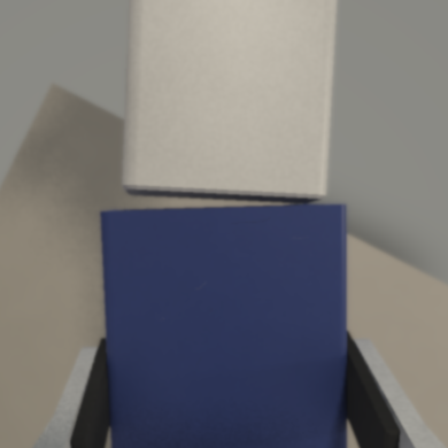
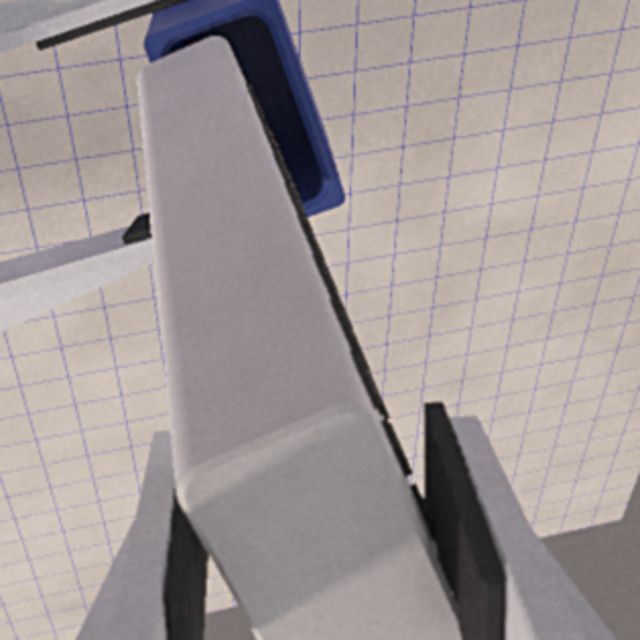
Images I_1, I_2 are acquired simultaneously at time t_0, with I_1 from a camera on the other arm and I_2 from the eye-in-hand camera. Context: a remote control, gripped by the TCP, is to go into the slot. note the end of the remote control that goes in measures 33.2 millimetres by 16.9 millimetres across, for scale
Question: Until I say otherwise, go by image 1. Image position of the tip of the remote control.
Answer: x=221, y=196
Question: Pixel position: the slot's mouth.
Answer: x=221, y=207
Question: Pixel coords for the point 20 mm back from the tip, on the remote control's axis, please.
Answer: x=227, y=77
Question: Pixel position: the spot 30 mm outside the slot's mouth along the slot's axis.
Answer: x=216, y=32
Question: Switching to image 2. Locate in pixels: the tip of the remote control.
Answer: x=217, y=136
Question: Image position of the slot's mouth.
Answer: x=247, y=123
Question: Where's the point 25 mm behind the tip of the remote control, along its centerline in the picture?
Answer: x=229, y=183
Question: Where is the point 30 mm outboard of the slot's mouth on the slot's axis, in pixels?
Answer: x=251, y=170
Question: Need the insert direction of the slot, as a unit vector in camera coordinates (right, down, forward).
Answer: [-0.08, -0.39, 0.92]
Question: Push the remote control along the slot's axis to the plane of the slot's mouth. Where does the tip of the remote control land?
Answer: x=217, y=134
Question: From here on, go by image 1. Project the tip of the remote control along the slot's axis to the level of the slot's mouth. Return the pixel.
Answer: x=221, y=207
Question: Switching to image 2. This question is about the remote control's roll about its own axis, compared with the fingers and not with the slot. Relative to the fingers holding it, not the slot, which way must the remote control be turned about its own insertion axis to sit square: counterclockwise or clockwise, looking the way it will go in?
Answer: Clockwise
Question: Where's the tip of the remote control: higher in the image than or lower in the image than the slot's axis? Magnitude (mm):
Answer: 1.8 mm lower
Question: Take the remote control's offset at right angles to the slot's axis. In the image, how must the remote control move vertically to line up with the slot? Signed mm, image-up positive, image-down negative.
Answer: +1.8 mm
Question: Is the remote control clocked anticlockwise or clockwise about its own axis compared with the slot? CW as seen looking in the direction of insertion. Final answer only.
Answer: Anticlockwise
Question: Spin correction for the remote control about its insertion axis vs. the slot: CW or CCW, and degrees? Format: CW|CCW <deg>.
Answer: CW 3.0
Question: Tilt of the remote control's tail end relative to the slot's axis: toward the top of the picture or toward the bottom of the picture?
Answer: Down
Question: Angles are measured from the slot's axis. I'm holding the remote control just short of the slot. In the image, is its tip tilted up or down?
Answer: Up
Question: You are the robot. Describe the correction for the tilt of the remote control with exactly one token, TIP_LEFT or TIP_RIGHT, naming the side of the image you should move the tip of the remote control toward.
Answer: TIP_RIGHT
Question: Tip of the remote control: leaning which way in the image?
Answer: Left
